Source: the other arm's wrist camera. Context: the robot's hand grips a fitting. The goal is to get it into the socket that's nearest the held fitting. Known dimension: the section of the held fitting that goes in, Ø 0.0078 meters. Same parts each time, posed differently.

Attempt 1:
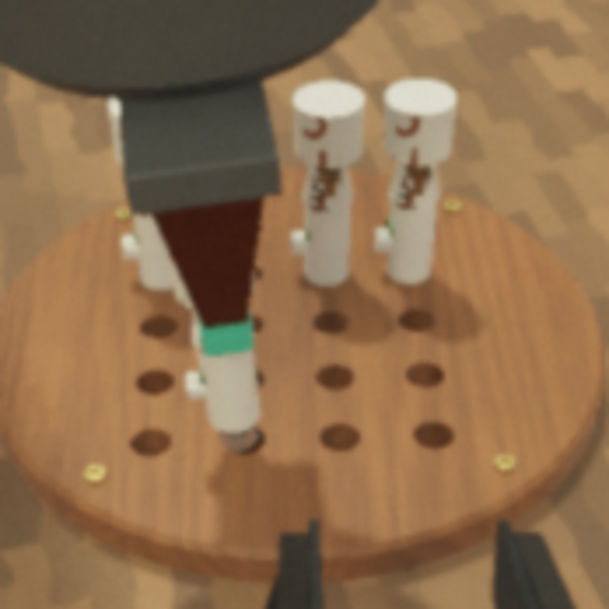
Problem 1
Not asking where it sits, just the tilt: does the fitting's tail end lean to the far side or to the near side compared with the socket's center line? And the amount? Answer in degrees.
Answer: 2° to the near side
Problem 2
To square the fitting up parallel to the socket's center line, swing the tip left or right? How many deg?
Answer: 4° left
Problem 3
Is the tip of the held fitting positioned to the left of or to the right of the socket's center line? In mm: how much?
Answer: 1.5 mm left
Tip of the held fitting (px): [238, 438]

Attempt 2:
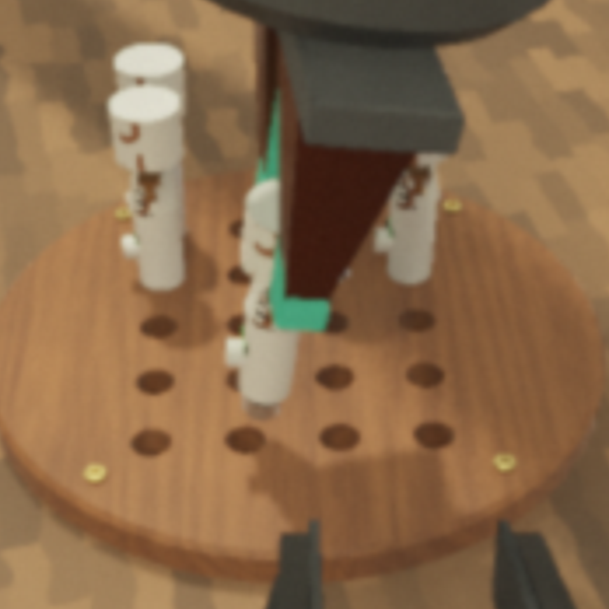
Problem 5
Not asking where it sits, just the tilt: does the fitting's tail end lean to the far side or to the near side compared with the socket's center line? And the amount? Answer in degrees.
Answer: 7° to the near side
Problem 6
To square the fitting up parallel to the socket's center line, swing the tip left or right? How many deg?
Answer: 7° right
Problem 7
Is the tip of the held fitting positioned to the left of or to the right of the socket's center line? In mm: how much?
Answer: 3.7 mm right
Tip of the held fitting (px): [261, 407]

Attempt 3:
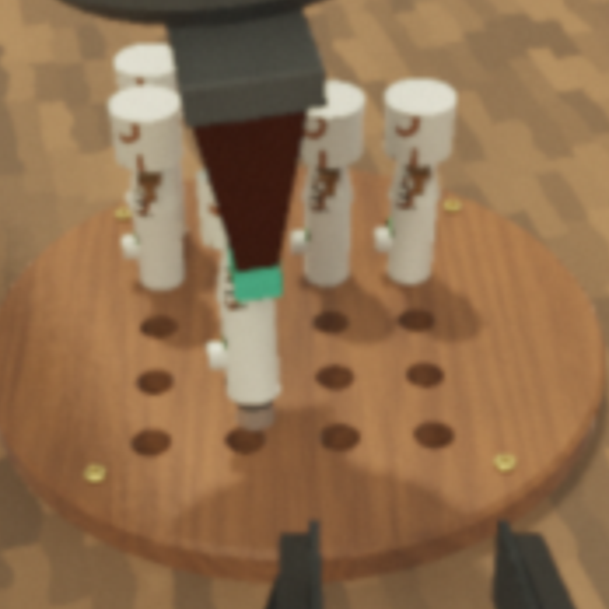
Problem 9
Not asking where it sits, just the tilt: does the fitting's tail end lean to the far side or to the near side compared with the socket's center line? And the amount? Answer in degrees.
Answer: 14° to the far side
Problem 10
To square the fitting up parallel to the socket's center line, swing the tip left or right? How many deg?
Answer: 2° left
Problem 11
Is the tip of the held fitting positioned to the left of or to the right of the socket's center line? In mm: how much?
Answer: 2.4 mm right
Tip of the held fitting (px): [256, 421]

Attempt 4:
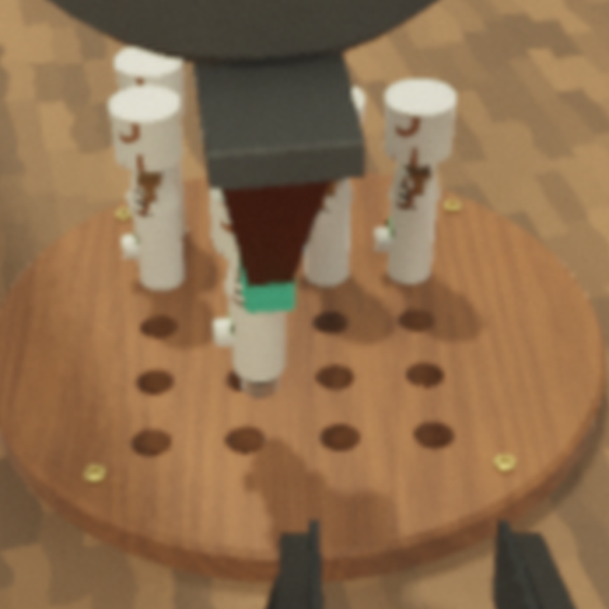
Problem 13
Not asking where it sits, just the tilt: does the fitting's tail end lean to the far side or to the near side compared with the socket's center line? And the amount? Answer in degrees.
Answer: 8° to the near side
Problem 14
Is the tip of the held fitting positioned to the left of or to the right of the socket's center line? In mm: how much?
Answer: 3.7 mm right
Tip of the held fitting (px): [260, 385]

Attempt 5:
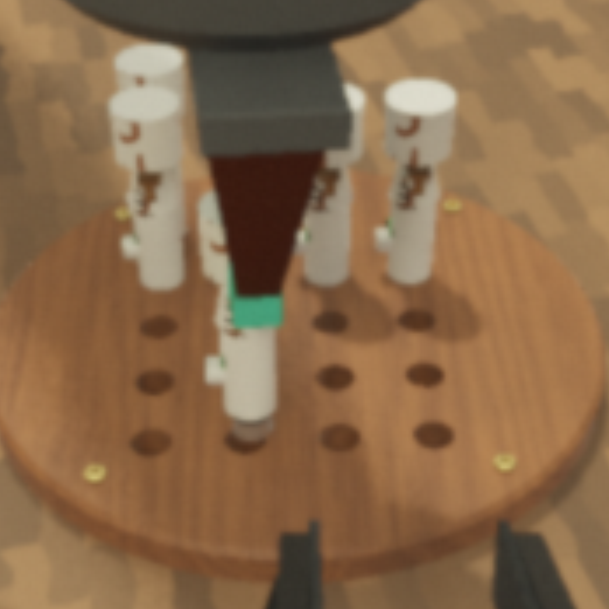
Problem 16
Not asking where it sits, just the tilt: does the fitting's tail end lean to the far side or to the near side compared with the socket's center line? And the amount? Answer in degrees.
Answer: 2° to the far side
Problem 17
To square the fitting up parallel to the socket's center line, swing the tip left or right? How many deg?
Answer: 0°
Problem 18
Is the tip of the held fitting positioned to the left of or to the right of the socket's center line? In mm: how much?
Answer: 1.5 mm right
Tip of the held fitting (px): [251, 429]

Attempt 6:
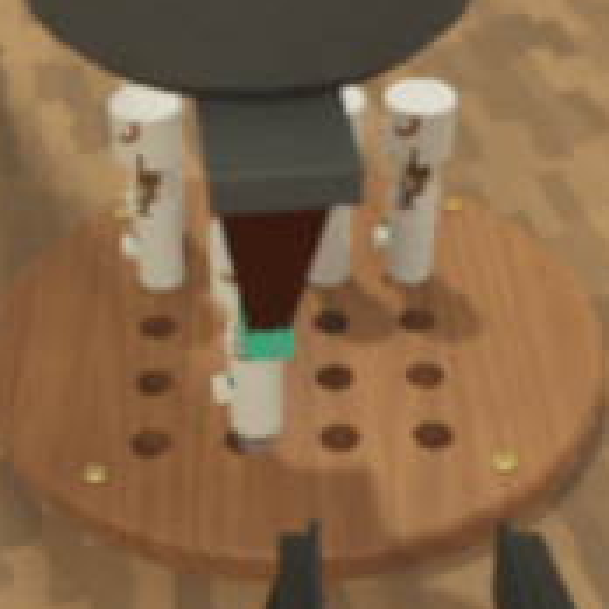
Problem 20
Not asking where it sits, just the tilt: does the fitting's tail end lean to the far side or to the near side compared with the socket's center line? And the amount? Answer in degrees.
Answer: 3° to the near side
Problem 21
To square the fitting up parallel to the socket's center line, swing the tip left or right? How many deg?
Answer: 1° right
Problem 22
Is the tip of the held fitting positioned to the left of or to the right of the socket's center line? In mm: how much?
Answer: 2.7 mm right
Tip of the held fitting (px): [258, 443]

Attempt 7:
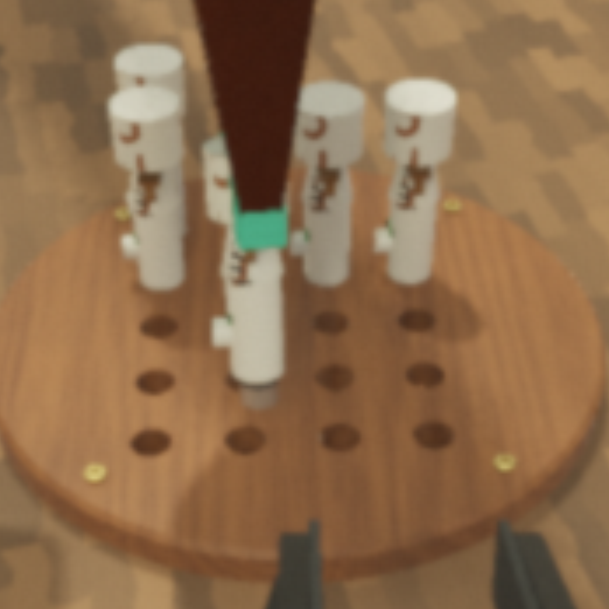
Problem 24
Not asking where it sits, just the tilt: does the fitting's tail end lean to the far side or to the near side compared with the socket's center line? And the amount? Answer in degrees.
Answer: 14° to the far side
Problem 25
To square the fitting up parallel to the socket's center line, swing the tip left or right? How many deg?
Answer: 1° left
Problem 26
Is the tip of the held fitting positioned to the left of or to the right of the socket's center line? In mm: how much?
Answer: 3.4 mm right
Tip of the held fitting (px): [260, 400]

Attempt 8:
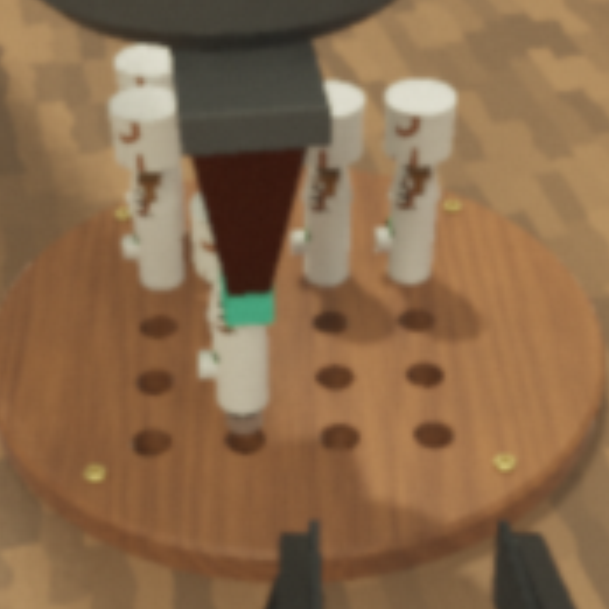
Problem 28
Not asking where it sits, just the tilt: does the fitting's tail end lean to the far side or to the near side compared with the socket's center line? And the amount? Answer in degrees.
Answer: 0°
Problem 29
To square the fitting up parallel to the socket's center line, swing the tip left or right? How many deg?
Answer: 0°
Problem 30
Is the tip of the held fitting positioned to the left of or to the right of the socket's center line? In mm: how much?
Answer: 0.0 mm
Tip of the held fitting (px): [244, 422]
